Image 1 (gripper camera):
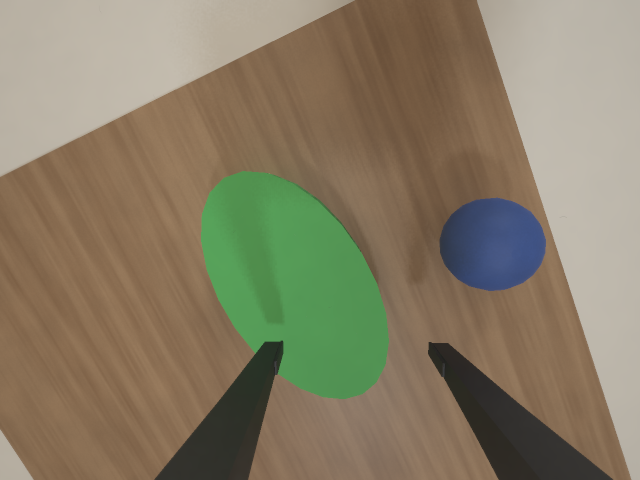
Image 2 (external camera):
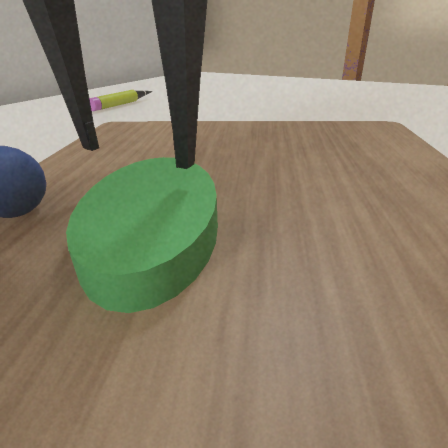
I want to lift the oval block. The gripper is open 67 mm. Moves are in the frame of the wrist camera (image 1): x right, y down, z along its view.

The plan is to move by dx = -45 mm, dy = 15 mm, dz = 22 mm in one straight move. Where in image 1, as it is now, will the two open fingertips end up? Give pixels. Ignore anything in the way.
[204, 359] and [328, 360]

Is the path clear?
No.

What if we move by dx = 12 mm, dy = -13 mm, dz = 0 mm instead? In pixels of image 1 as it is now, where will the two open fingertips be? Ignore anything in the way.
[308, 318] and [453, 319]

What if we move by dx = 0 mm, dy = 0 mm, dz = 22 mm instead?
[288, 332] and [413, 333]
